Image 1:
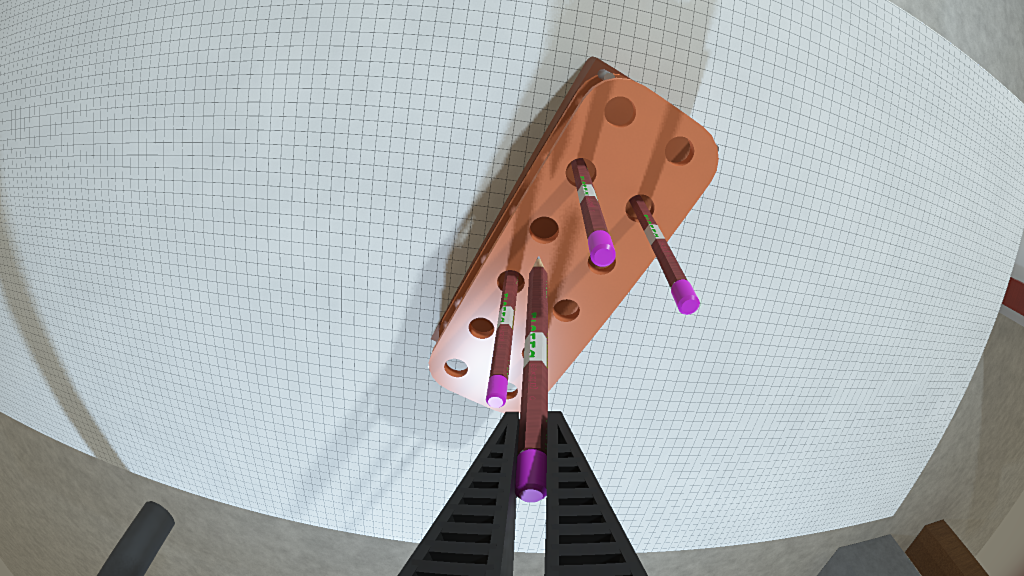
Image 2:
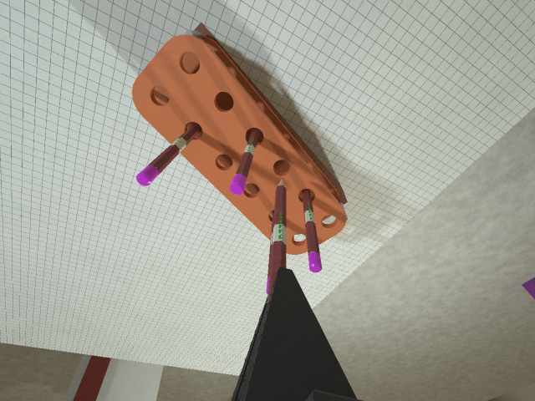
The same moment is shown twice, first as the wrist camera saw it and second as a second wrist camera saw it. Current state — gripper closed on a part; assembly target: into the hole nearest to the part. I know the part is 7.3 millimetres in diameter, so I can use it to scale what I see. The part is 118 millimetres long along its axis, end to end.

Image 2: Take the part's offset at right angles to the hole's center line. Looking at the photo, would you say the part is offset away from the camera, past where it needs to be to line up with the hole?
No
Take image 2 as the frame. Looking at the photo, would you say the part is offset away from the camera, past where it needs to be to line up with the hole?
No
